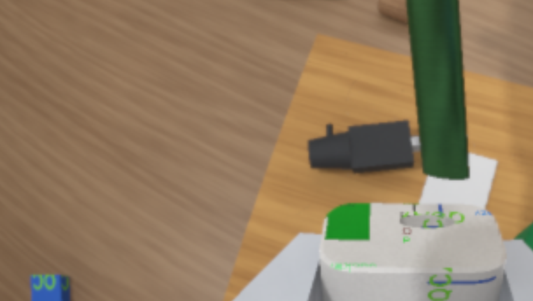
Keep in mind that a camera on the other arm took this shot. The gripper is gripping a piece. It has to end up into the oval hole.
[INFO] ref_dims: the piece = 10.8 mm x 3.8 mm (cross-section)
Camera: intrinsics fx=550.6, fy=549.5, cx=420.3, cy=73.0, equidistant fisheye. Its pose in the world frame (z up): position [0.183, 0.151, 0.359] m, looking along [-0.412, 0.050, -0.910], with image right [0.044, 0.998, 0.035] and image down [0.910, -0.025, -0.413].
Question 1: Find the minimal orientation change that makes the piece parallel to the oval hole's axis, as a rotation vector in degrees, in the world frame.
[-5, -1, -6]

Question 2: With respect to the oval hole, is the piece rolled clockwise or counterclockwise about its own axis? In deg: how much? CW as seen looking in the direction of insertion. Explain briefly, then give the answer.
Across its tip, its midline runs from (423, 171) to (469, 177)
Matched to the oval hole, that would run from (421, 177) to (470, 171)
So it's rolled about 27° clockwise
Answer: 27° clockwise

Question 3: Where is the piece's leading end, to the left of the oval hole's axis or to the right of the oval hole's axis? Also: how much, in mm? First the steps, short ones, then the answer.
Tip at (445, 174), oval hole at (427, 221)
Gap along the axis ≈ 11.2 mm
Pushed straight in, it lands at (442, 217)
Its miss has a component of 14.9 px right
Scale that way ≈ 4.52 px/mm
Offset = 14.9 / 4.52 = 3.3 mm
Answer: 3.3 mm right

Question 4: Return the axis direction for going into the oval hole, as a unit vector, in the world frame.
[0.72, -0.06, -0.69]

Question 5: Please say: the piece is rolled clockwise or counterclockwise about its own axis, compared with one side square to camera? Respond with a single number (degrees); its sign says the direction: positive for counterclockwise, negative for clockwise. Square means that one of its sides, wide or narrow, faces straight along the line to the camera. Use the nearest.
-23

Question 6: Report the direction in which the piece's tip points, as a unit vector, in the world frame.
[0.71, 0.08, -0.70]

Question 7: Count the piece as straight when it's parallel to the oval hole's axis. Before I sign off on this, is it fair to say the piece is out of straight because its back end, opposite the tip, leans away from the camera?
No

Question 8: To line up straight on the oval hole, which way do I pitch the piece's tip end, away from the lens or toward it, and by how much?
Toward the lens, 2°

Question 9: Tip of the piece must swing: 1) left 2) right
1

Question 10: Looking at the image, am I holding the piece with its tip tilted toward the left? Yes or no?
No

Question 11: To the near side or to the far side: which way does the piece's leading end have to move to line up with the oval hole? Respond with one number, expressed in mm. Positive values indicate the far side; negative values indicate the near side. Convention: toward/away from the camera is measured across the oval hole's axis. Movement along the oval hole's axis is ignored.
-1.8
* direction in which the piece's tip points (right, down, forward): [0.09, 0.94, 0.34]
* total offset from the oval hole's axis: 3.8 mm
